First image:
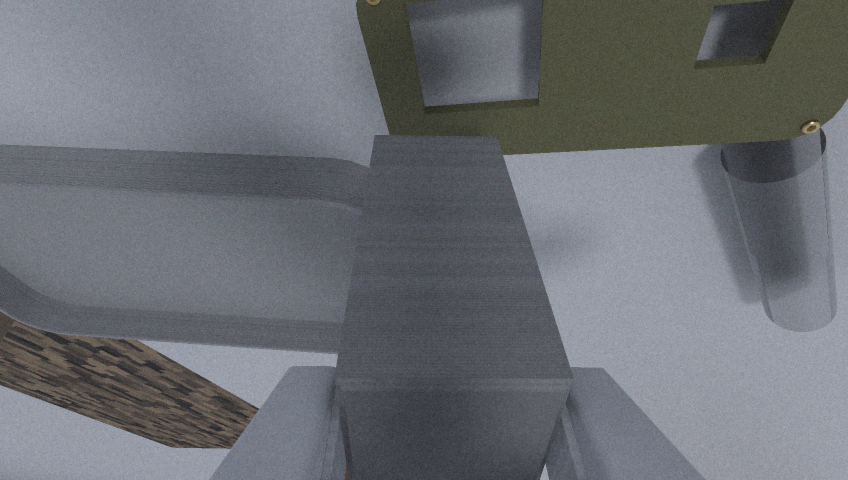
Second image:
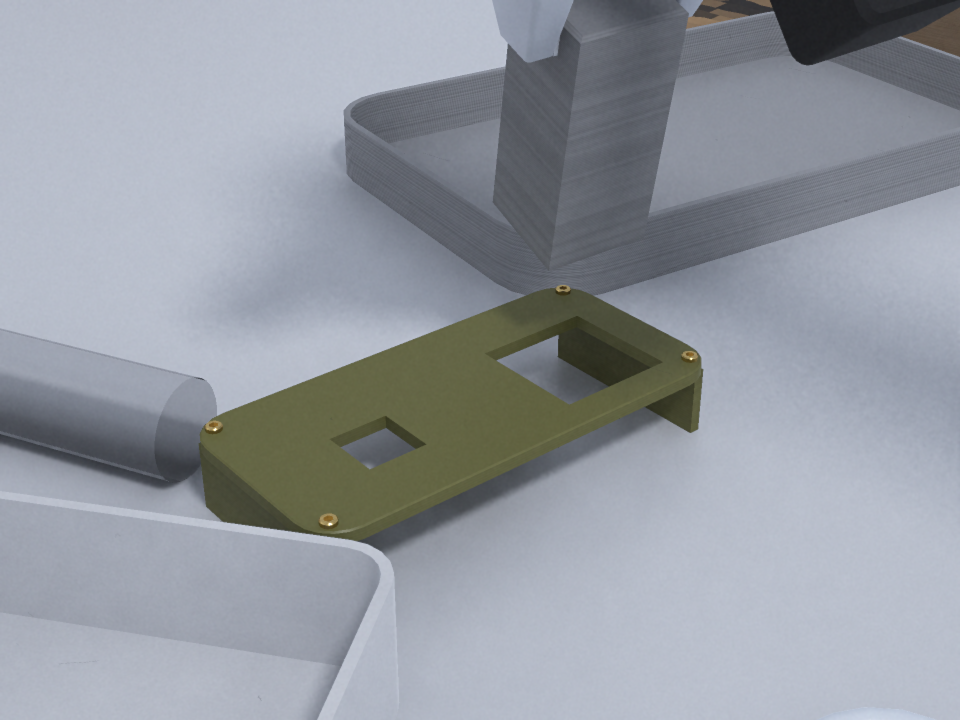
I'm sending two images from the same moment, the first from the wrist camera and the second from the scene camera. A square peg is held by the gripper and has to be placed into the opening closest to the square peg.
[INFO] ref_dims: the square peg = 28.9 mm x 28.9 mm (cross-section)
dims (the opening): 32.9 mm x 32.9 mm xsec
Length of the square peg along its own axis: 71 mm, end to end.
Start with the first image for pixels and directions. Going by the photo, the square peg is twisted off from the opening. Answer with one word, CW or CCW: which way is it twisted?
CW
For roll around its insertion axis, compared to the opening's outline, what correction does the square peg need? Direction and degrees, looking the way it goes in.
Counterclockwise 10°
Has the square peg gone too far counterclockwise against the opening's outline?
No
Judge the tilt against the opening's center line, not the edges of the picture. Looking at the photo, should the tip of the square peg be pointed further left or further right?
It should be pointed further right.
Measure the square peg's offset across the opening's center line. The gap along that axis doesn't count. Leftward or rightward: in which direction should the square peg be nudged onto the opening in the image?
Rightward
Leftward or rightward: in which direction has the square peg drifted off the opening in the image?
Leftward
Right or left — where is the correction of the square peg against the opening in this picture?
Right
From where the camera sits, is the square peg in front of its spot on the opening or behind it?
behind
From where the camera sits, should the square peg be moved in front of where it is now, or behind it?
in front
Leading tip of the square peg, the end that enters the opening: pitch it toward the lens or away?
Toward the lens
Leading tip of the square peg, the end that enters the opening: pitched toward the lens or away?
Away
